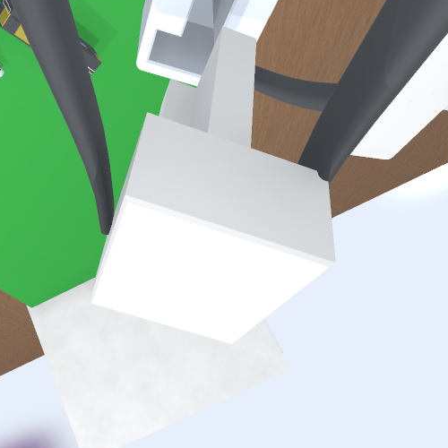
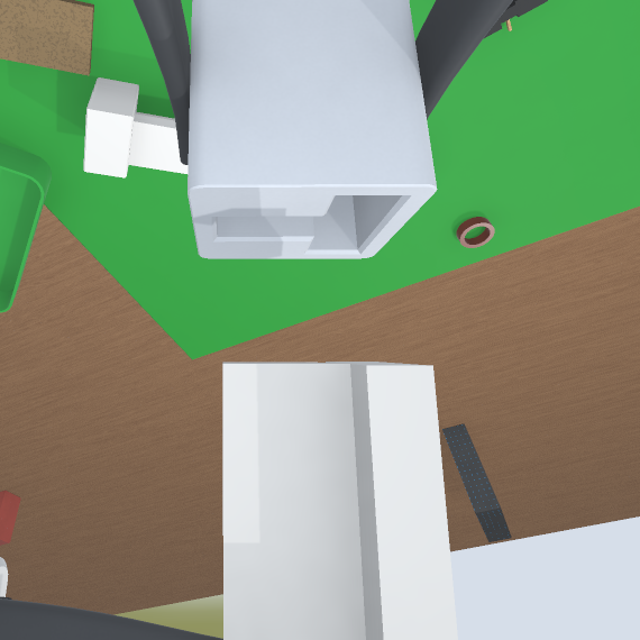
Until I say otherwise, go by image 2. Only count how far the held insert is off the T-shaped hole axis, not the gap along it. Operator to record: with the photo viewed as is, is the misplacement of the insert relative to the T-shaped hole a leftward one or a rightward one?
Rightward

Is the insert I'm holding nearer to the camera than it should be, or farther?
It's nearer than it should be.

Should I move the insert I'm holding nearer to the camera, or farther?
I should move it farther.

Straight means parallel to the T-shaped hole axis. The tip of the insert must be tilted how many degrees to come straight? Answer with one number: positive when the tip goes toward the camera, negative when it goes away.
-6°
